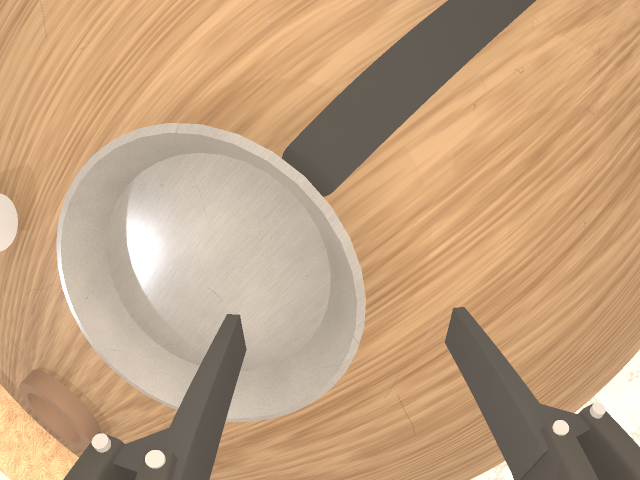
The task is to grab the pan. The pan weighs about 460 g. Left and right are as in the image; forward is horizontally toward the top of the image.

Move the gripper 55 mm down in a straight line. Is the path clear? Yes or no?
No
